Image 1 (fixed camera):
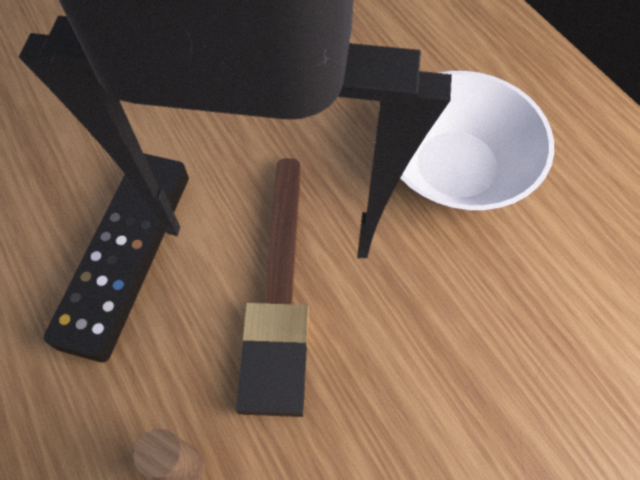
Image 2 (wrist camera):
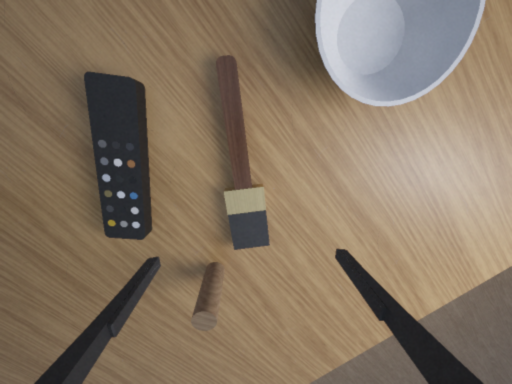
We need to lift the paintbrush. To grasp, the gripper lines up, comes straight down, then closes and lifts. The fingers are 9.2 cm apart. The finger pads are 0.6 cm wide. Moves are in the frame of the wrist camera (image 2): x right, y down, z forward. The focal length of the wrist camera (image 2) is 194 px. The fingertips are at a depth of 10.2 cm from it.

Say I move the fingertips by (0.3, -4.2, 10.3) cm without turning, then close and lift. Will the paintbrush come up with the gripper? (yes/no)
yes

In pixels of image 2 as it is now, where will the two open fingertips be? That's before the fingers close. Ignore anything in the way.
(212, 185) and (298, 183)

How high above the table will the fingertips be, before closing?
0.7 cm

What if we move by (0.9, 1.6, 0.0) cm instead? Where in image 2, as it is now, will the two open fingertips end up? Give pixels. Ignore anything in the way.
(177, 292) and (351, 283)

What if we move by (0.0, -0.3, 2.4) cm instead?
(178, 242) and (320, 236)

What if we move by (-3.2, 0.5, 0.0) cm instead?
(97, 270) and (274, 262)

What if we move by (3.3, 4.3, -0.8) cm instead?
(221, 356) and (407, 344)
